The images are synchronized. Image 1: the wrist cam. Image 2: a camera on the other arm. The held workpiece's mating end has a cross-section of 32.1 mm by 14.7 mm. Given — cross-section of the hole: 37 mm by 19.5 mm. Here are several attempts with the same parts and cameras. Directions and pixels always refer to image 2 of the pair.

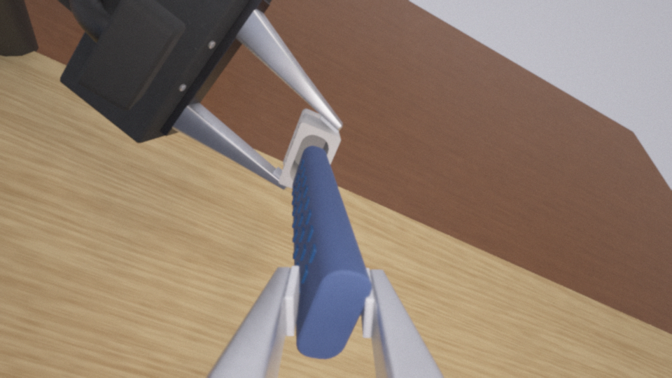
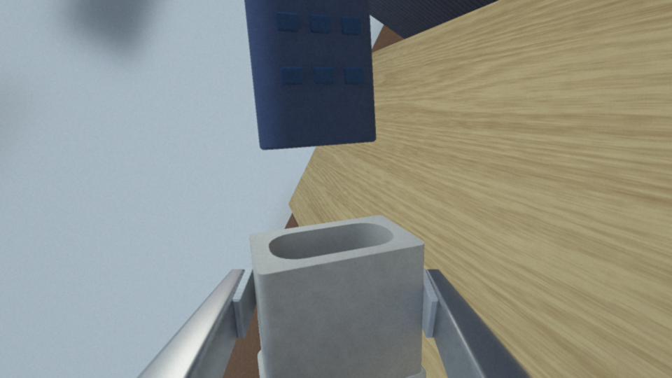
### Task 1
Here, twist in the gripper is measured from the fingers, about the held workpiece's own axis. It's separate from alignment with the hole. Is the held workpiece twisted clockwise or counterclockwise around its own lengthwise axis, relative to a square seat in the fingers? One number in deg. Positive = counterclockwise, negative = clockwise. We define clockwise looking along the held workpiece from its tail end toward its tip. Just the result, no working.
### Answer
-18

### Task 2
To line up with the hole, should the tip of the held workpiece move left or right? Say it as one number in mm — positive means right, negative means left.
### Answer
+2

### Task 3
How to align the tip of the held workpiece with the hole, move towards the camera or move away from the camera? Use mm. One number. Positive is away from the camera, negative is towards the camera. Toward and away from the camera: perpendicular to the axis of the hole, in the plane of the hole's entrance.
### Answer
+1

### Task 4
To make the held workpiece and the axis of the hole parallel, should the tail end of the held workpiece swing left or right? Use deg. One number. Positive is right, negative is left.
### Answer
+2
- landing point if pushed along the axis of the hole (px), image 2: [324, 240]

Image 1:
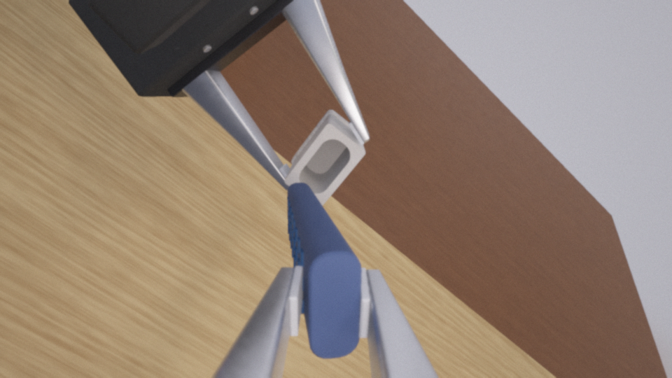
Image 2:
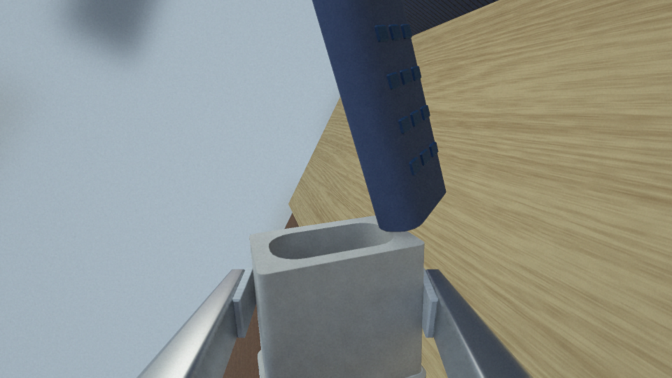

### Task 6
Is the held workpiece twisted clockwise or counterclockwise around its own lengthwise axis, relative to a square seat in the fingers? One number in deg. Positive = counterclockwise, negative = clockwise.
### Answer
+1

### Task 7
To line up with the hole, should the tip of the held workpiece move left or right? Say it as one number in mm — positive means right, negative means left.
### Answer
-26

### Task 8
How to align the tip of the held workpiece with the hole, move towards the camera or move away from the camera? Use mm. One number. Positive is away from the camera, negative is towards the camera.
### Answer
-15

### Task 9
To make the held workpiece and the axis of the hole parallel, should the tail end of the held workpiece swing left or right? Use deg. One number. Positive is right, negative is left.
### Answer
+15
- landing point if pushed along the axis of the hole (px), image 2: [414, 221]

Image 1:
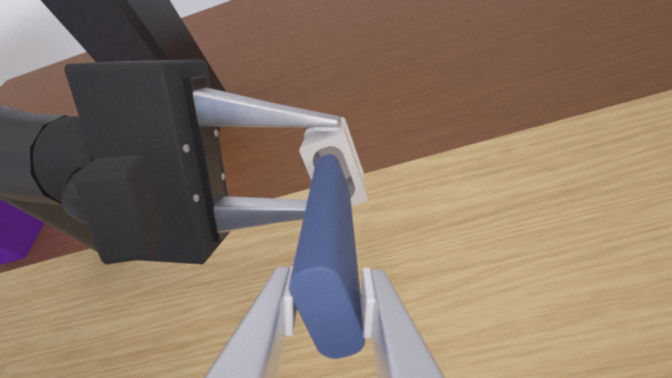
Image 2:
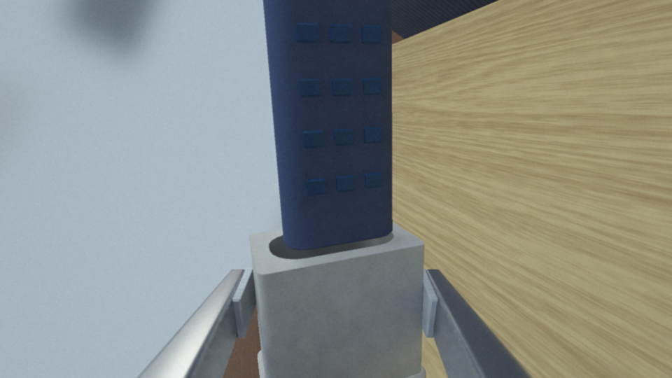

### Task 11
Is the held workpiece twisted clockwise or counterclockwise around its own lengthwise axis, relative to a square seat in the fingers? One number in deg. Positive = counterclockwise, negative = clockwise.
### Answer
+21

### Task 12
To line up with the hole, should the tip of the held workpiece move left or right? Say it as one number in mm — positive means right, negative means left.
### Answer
-2

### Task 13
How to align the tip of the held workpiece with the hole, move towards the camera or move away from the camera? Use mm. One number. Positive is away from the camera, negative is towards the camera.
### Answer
+1

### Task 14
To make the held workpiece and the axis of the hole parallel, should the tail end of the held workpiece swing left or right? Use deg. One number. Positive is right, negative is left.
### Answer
0
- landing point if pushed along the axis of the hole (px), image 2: [339, 239]
